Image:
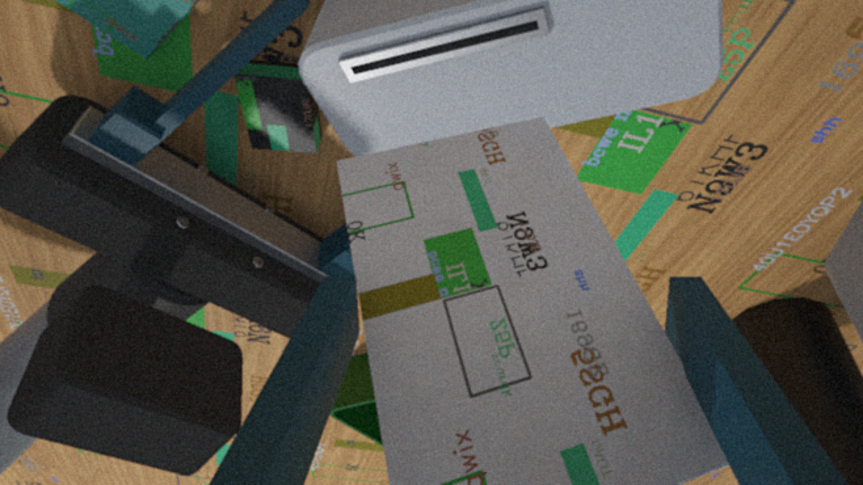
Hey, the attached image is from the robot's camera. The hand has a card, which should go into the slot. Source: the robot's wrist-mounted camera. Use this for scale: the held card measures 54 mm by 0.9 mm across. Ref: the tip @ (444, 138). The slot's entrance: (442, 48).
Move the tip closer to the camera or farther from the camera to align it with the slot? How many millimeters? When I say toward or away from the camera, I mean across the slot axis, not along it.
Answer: closer, 7 mm
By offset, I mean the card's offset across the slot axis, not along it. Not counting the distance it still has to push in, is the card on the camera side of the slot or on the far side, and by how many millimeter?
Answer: On the far side, 7 mm.
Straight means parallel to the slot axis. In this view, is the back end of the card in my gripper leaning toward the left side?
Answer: No
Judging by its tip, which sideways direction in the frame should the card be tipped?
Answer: Right
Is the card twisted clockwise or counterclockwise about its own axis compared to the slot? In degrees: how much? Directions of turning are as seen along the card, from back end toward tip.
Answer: clockwise, 16 degrees
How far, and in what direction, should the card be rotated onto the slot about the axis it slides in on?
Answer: 16 degrees counterclockwise
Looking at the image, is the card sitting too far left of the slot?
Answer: No
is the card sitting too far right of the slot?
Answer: yes
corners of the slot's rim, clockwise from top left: (349, 66), (536, 20), (539, 29), (354, 75)
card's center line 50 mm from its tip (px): (506, 311)
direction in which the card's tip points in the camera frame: [-0.30, -0.66, 0.68]
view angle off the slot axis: 34 degrees
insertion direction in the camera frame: [0.00, -0.67, 0.74]
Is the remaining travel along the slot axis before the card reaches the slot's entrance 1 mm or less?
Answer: no
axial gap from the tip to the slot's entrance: 30 mm
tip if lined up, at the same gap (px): (434, 116)
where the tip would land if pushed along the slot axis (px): (450, 69)
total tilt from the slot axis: 18 degrees
